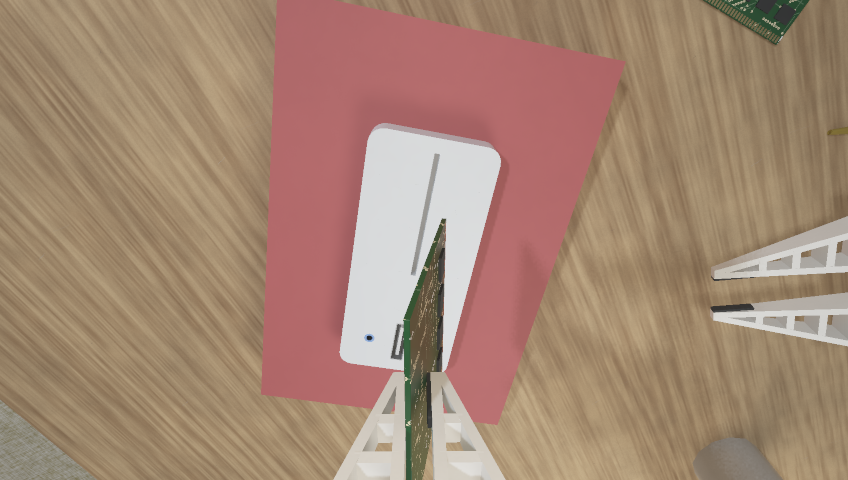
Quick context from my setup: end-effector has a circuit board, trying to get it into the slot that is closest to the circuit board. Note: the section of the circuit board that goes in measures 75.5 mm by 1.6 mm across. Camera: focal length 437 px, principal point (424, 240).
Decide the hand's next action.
Swing the circuit board's back end 11° to the right, pivoting on its leading end. Turn it 10° clockwise, as seen from its back end. Shift the circuit board 0.57 cm to the left and 0.14 cm toward the viewer. Then push it straight in.

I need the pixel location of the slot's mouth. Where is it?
(424, 218)

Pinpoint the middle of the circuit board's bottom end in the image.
(442, 307)

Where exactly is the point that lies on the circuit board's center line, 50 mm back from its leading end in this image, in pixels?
(418, 401)

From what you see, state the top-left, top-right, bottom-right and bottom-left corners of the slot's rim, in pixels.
(434, 154), (440, 155), (415, 275), (410, 274)

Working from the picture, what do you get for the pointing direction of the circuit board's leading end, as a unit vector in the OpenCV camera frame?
[0.18, -0.41, 0.90]

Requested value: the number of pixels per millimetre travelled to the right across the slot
1.7

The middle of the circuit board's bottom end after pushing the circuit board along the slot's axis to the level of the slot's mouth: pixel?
(434, 220)

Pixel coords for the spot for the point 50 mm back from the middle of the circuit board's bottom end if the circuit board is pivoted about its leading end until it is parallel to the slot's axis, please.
(450, 404)

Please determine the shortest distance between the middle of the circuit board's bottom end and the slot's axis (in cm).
0.58 cm

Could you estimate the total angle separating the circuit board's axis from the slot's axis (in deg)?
11°
